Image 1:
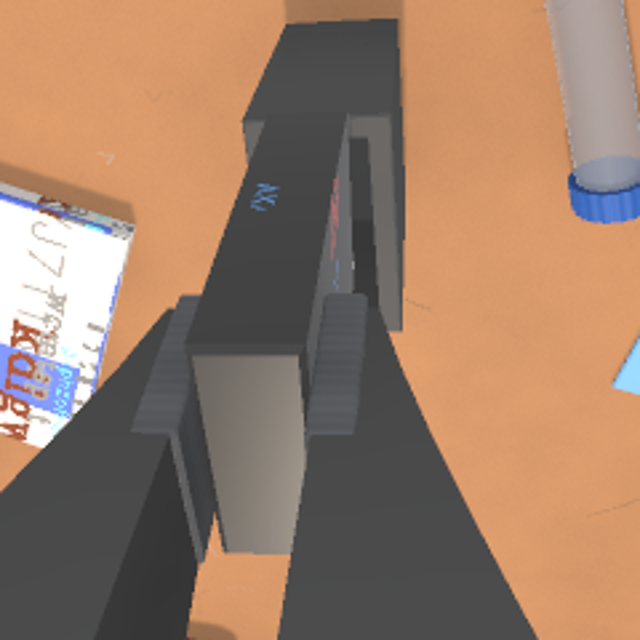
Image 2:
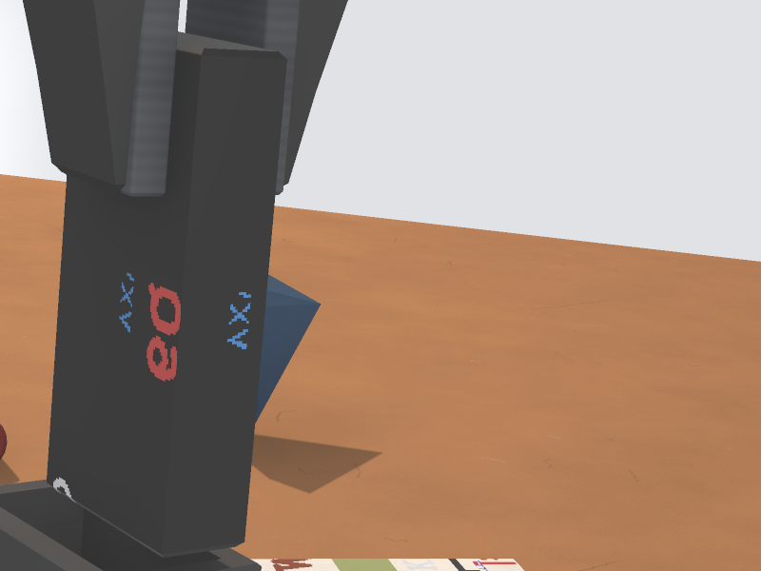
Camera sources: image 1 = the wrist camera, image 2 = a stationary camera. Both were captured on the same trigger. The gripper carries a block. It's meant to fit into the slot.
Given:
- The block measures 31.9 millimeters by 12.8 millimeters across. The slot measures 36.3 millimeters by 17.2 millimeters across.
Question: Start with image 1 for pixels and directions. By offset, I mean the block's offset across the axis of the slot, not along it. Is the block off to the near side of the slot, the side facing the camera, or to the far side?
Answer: near

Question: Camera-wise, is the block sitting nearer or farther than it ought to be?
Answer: nearer

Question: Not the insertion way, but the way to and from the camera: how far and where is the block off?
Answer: 8.5 mm too close to the camera

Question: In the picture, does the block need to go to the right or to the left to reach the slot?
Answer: It needs to go to the right.

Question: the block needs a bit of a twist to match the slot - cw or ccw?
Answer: ccw

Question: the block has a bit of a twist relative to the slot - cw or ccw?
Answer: cw
